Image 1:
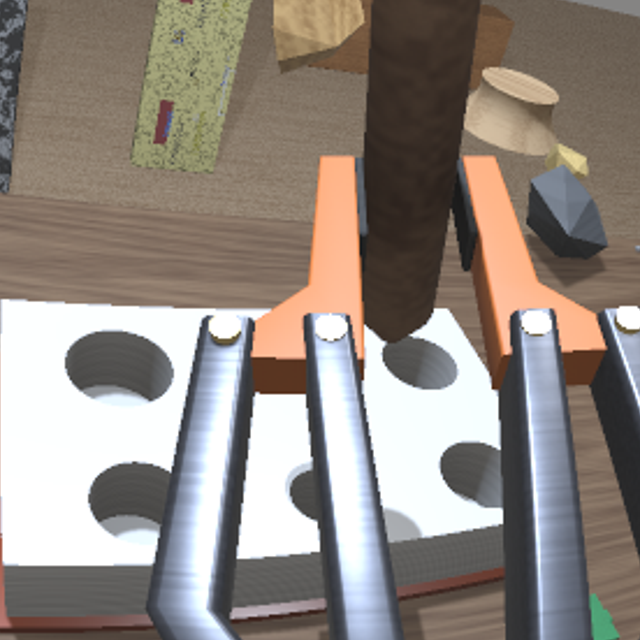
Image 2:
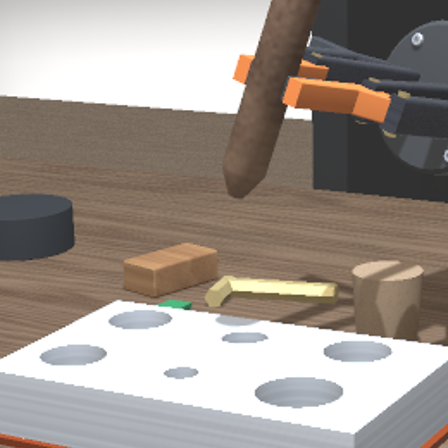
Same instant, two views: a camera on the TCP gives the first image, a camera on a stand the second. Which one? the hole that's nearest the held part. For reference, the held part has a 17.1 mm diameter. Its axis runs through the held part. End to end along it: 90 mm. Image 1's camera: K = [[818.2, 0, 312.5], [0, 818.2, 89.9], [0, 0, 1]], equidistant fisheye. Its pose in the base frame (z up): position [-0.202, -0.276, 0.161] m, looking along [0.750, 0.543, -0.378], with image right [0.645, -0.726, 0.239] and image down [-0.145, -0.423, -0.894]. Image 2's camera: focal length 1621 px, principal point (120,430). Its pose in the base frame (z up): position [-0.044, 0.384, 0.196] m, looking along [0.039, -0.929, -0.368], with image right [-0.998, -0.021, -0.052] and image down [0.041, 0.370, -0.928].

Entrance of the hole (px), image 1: (325,492)
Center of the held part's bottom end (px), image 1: (390,332)
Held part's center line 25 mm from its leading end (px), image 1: (399,257)
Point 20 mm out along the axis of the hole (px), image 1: (346,443)
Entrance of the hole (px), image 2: (244,334)
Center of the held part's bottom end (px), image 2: (235,196)
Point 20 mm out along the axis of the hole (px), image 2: (243,285)
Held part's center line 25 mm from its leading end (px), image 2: (255,132)
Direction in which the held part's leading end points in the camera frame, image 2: [-0.26, 0.89, 0.38]
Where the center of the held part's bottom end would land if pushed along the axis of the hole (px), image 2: (239,335)
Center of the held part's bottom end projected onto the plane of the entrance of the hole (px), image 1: (328,486)
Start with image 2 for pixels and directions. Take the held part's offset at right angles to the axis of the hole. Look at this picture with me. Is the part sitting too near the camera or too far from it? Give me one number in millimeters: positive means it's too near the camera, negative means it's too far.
+1.0 mm
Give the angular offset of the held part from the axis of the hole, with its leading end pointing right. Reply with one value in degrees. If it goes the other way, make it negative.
-18.4
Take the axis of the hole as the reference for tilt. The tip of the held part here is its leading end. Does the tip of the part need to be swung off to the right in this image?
Yes.
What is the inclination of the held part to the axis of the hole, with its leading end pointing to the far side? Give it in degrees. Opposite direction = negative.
0.6
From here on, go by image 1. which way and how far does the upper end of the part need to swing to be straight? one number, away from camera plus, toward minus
+16.4°
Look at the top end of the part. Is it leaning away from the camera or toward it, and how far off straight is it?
Toward the camera, 16.4 degrees
